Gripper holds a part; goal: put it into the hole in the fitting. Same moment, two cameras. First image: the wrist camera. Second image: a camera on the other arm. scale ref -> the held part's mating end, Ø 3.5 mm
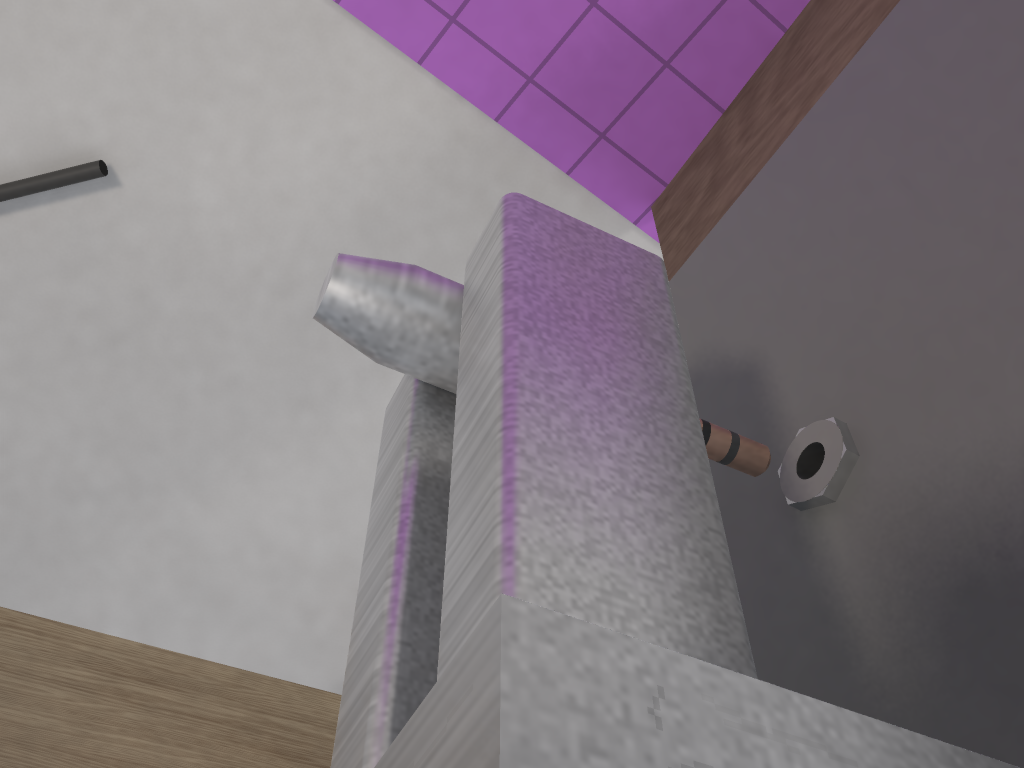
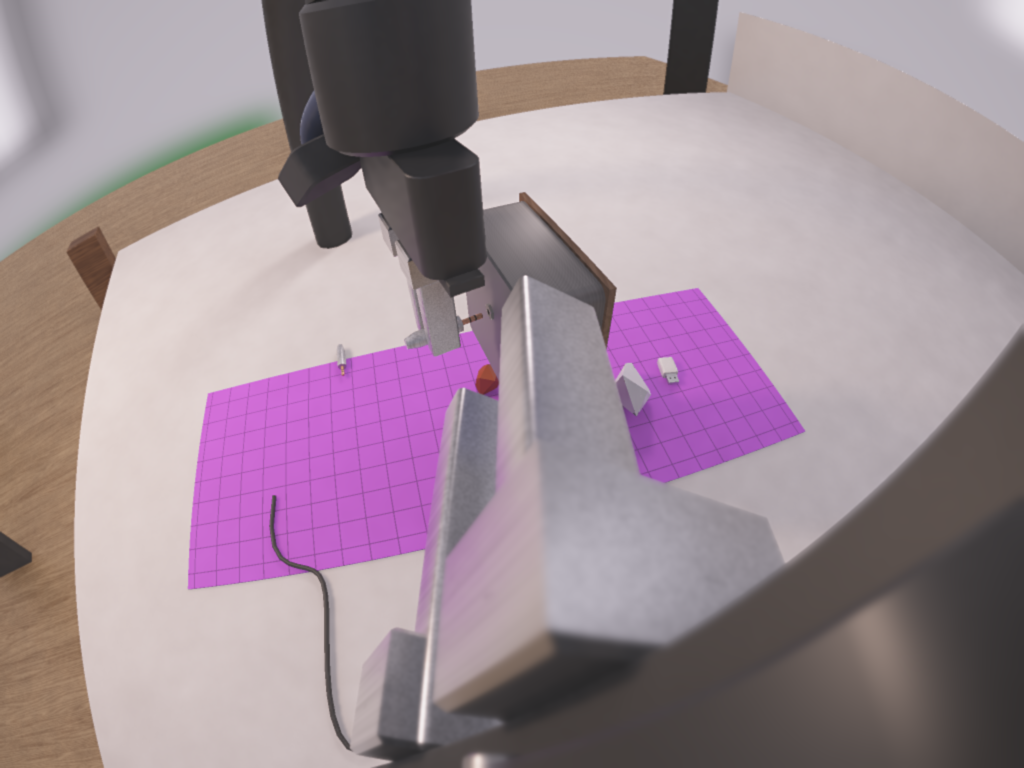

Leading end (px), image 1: [763, 462]
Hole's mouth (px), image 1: [810, 460]
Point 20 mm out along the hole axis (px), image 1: [657, 383]
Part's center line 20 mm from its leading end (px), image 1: [596, 395]
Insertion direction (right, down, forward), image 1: [0.85, 0.41, 0.32]
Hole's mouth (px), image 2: [488, 312]
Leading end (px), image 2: [482, 315]
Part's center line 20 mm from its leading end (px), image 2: [451, 326]
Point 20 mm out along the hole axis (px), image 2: [457, 321]
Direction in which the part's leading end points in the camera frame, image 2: [0.89, -0.37, 0.28]
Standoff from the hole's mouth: 4.8 mm
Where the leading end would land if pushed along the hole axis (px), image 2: [489, 313]
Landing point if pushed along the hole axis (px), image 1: [798, 480]
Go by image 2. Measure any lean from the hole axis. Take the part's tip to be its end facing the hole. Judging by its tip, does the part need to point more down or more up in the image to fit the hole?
down
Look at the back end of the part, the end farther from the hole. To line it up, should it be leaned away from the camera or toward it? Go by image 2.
Away
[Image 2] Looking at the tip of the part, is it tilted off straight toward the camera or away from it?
Away
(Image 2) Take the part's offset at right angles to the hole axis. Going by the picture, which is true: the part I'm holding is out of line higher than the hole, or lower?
lower
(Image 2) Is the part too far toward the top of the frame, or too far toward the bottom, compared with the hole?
Too far toward the bottom
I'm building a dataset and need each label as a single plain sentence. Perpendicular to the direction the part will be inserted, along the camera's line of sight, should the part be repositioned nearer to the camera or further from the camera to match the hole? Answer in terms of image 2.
It should be repositioned further from the camera.
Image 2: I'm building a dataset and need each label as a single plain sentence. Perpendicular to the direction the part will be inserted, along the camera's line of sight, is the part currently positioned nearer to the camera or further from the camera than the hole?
It is positioned nearer to the camera.
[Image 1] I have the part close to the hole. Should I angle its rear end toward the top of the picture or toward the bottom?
Top
